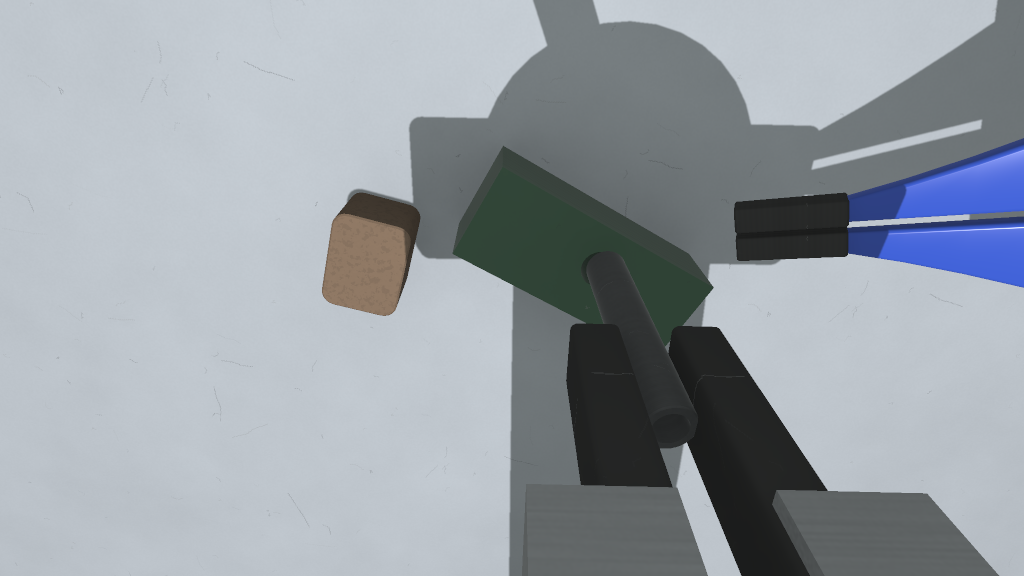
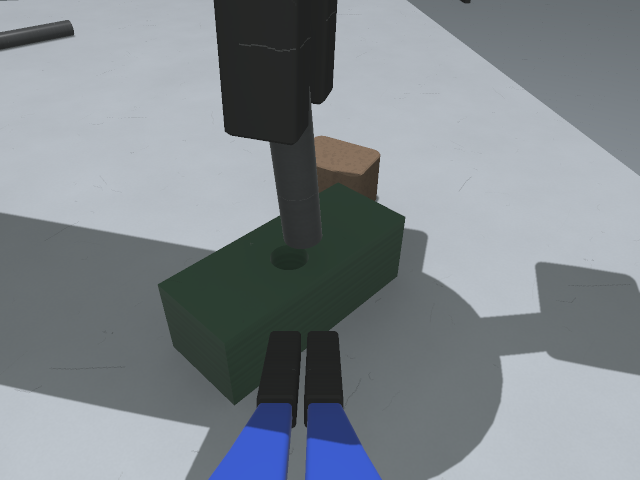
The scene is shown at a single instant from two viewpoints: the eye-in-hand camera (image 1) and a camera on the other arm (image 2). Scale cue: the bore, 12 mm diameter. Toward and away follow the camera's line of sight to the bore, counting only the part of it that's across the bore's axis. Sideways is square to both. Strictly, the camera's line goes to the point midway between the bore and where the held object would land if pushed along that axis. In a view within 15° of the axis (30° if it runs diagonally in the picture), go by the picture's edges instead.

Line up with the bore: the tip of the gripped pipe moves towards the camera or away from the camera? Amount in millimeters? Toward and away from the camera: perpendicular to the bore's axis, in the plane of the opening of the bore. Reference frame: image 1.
4.2 mm away

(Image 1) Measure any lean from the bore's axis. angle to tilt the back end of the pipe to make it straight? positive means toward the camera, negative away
+5°

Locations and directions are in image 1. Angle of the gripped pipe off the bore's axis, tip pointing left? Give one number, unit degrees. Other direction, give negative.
1

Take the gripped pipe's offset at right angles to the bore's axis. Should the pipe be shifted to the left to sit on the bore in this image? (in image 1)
Yes

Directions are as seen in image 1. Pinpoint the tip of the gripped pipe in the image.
(605, 268)

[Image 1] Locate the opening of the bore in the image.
(600, 269)

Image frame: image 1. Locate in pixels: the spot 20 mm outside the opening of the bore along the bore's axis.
(610, 299)

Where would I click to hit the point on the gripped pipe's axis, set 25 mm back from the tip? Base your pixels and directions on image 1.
(624, 315)

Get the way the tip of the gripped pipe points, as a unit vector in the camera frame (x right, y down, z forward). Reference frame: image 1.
[-0.05, -0.51, 0.86]

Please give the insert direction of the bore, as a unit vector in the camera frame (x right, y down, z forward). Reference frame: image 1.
[-0.01, -0.45, 0.89]

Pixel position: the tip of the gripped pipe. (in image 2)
(302, 236)

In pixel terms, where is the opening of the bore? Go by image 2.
(289, 257)

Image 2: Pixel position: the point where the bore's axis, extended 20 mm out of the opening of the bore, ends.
(287, 203)

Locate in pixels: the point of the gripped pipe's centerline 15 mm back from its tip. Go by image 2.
(298, 194)

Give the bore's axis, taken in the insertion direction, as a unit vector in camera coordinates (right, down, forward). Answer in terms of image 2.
[-0.01, 0.78, 0.62]

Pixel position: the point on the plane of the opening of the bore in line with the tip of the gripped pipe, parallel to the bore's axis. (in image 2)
(303, 259)

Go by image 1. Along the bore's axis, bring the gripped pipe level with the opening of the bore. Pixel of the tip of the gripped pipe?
(601, 256)

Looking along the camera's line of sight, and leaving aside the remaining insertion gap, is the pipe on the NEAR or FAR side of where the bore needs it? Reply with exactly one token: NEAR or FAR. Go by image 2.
NEAR
